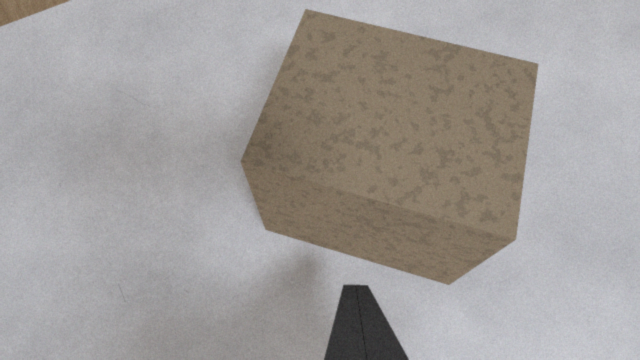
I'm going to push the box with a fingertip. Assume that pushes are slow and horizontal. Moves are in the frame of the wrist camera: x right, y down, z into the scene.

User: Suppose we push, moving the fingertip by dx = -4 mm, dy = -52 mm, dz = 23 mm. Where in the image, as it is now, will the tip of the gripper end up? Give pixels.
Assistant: (338, 128)

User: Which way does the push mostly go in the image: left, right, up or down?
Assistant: up

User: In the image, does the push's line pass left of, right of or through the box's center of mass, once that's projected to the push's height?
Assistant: Left of it

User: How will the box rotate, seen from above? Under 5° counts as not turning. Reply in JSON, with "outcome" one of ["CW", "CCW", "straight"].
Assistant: {"outcome": "CW"}
